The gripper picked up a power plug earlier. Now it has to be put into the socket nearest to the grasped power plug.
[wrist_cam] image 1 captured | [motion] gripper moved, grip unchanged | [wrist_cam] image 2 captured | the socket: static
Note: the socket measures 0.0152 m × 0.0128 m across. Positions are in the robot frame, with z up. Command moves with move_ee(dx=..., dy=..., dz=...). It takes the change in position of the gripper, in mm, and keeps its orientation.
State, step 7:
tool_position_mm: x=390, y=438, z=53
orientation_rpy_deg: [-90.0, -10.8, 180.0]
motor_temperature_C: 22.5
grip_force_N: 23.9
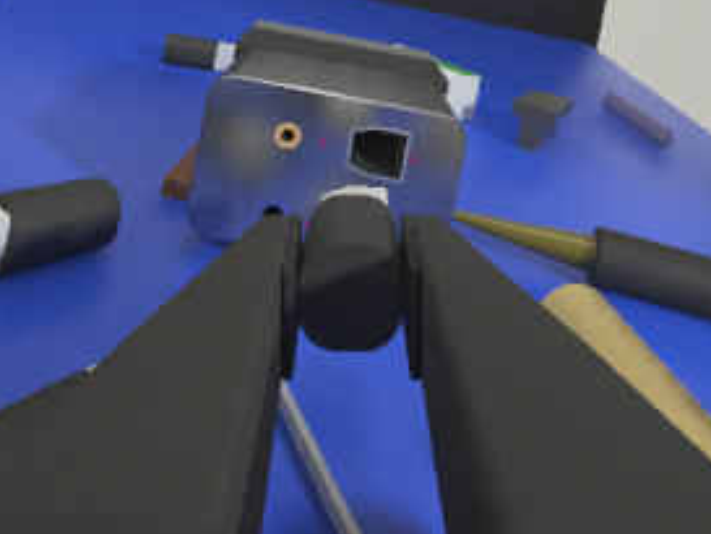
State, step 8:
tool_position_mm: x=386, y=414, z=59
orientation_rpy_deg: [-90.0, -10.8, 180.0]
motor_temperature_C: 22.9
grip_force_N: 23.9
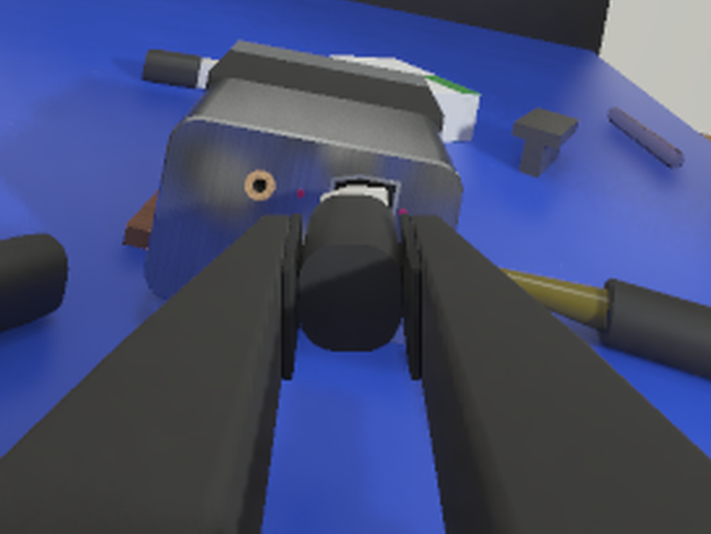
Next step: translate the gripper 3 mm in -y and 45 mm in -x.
move_ee(dx=-45, dy=-3, dz=0)
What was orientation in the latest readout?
[-90.0, -10.8, 180.0]
